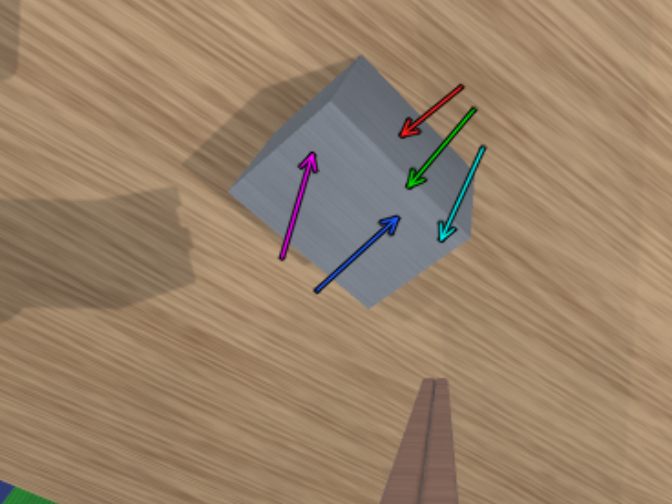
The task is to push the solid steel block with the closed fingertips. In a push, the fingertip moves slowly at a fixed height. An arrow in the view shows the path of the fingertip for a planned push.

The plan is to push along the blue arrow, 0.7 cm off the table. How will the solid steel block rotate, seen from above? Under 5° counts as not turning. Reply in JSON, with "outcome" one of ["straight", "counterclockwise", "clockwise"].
{"outcome": "counterclockwise"}
